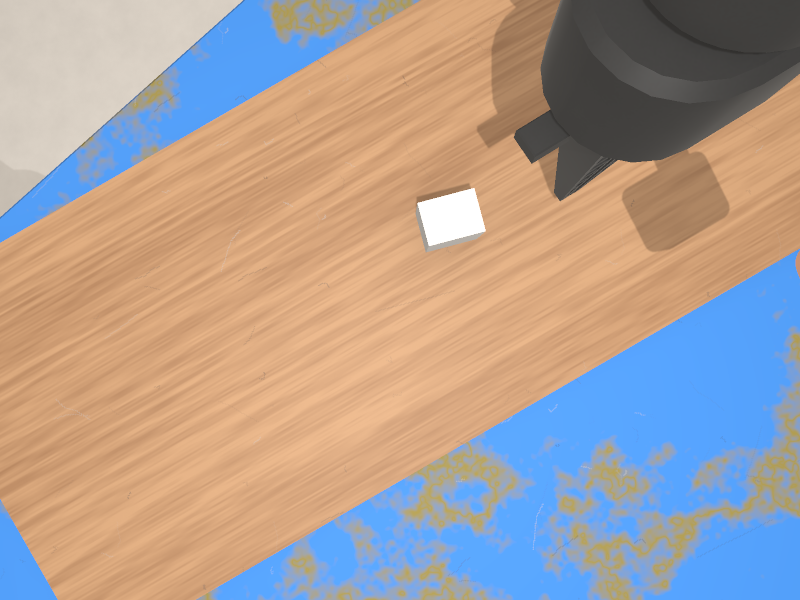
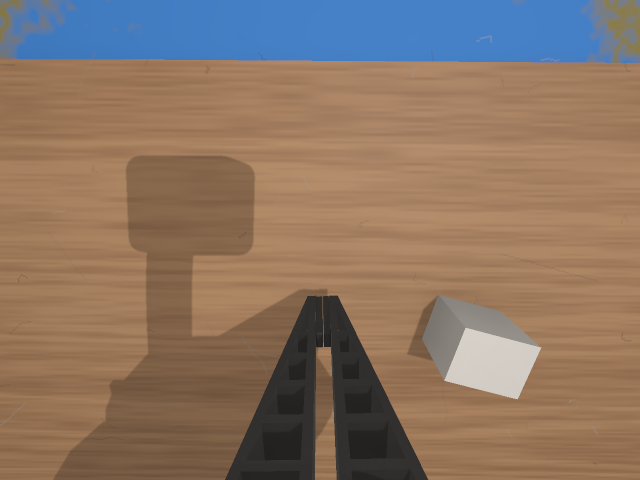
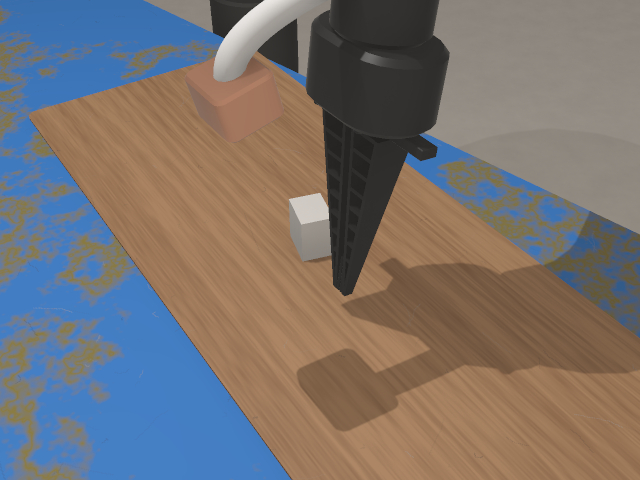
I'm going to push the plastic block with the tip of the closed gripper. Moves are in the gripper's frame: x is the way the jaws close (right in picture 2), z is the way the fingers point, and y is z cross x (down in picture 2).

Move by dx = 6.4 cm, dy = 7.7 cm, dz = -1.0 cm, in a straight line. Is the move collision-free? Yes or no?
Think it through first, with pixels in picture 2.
Path of the gripper's tip: [322, 302] to [474, 467]
Height above the table: 1.4 cm to 1.4 cm
Nothing is in the way.
Answer: Yes

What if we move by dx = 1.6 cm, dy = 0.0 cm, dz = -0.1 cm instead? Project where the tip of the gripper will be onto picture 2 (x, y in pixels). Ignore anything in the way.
[364, 302]
